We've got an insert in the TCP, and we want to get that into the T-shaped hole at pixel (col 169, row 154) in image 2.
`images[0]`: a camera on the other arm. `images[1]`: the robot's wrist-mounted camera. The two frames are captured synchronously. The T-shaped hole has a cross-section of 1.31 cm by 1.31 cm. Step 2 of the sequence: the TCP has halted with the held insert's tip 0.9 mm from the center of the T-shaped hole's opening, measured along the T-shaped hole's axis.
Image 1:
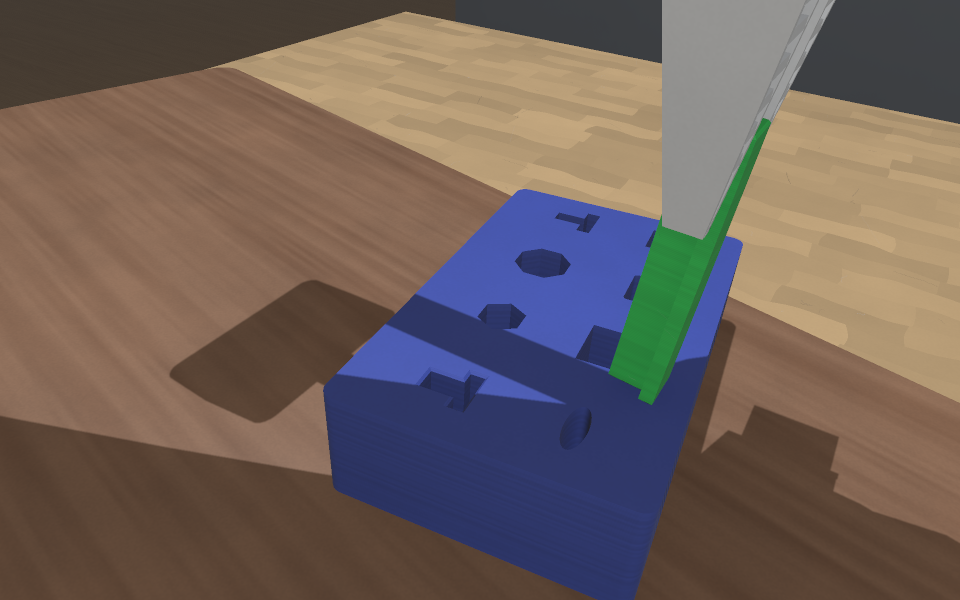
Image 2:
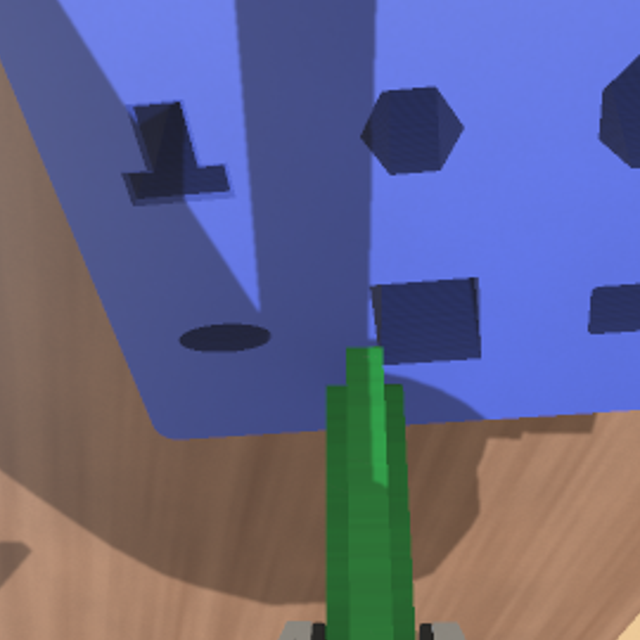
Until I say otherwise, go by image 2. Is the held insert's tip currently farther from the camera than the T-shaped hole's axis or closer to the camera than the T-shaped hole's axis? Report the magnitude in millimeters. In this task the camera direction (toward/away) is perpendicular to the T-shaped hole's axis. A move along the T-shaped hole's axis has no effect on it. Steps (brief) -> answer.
Image 2: tip at [364, 371], T-shaped hole at [169, 154]
Image 1: tip at [635, 380], T-shaped hole at [449, 384]
Let g be the gap along the axis, d the offset away from image 2's camera, and s the offset to the right in image 2
s ≈ 30.9 mm
In image 2 it looks 22.0 mm out along the axis: 0.56 g + 0.81 d - 0.16 s = 22.0
In image 1 it looks 1.8 mm out along the axis: 0.75 g - 0.43 d + 0.49 s = 1.8
Solving: g = 0.9 mm, d = 32.6 mm
Final answer: Farther, 32.6 mm
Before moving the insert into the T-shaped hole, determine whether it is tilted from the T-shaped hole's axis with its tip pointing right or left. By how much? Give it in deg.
Left, 3°
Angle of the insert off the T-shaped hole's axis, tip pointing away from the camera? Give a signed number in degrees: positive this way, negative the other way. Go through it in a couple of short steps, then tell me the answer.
Tip at [364, 371]
30 mm back along its center line: [368, 530]
If it were straight, that would be at [360, 518]
The difference has a component of 11.9 px farther from the camera
At about 4.3 px/mm, that's 11.9 / 4.3 = 2.8 mm
Its rear end leans asin(2.8 / 30) = 5° that way, so its tip points closer to the camera
Final answer: -5
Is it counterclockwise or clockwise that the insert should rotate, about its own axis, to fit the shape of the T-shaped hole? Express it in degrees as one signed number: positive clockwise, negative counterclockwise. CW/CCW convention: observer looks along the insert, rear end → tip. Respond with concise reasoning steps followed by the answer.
Across its tip, its midline runs from [328, 371] to [400, 370]
Matched to the T-shaped hole, that would run from [329, 374] to [399, 368]
So it's rolled about 6° clockwise
Final answer: -6
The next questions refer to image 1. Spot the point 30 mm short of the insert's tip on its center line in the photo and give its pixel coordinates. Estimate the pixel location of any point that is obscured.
[673, 278]
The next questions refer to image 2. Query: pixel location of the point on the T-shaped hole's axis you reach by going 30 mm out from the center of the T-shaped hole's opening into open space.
[134, 306]
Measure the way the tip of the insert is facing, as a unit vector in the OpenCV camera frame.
[-0.03, -0.86, 0.51]
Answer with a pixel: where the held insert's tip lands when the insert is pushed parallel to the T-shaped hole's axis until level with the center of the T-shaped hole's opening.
[364, 367]
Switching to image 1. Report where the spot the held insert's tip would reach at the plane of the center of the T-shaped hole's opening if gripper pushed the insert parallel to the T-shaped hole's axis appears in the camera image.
[635, 383]
